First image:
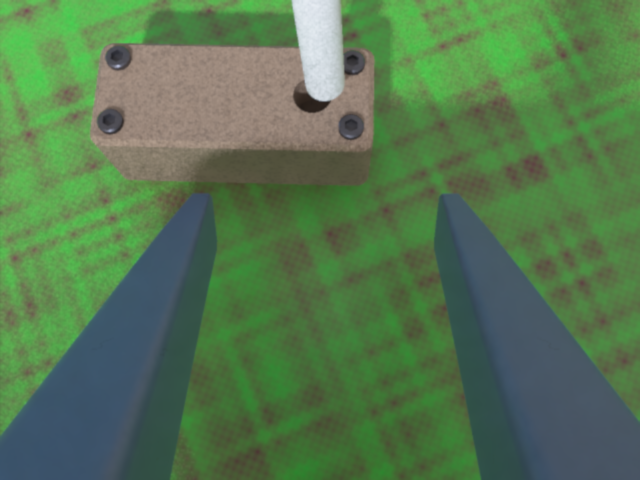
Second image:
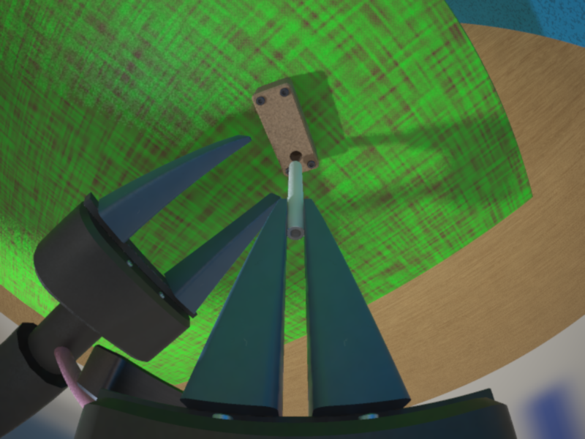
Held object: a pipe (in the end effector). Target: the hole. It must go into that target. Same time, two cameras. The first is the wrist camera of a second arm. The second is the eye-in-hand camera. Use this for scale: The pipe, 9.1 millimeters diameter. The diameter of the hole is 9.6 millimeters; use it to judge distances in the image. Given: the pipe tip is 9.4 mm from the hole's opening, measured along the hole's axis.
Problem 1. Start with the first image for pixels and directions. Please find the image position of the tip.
(325, 83)
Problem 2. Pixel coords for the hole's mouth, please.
(312, 95)
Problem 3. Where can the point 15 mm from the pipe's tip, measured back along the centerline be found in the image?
(321, 47)
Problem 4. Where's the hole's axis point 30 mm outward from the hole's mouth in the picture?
(307, 25)
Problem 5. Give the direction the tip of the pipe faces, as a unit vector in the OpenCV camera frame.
[0.05, 0.27, 0.96]
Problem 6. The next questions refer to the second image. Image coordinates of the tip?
(295, 166)
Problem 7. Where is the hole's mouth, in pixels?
(296, 156)
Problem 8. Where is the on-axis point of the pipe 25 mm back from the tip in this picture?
(295, 183)
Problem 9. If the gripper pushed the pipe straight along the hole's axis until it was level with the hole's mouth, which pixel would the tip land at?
(295, 160)
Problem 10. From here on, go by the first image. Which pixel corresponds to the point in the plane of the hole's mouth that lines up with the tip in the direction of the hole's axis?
(325, 101)
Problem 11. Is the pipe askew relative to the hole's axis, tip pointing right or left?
right
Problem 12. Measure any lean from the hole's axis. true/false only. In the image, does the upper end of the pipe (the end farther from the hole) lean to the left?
true
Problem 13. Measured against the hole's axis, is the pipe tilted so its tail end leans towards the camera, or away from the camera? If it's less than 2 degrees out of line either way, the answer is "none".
none
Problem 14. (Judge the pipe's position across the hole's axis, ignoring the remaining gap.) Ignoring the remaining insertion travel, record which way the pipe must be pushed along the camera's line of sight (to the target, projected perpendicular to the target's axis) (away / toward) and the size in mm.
Away, 1.9 mm
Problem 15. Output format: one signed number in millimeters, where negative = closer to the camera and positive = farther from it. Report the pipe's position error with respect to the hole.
-1.9
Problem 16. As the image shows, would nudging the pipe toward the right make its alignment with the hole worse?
Yes
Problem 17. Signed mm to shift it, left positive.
3.2 mm
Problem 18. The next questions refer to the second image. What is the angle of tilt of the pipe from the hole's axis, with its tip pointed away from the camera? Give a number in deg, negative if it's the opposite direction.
2.2
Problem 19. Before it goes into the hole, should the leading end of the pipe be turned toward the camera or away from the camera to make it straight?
toward
